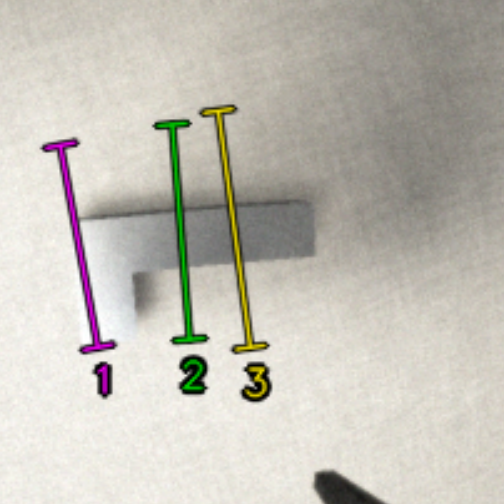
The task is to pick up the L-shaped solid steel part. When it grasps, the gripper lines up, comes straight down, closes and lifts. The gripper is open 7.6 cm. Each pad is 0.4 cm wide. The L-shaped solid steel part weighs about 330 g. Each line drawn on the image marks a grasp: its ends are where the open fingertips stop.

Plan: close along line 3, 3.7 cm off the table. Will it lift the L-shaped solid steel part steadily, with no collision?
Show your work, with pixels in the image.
Open fingertips: [218, 110] and [250, 347]
Way in: clear.
Between the pads: nothing. They close 1.7 cm short of it.
Answer: No.
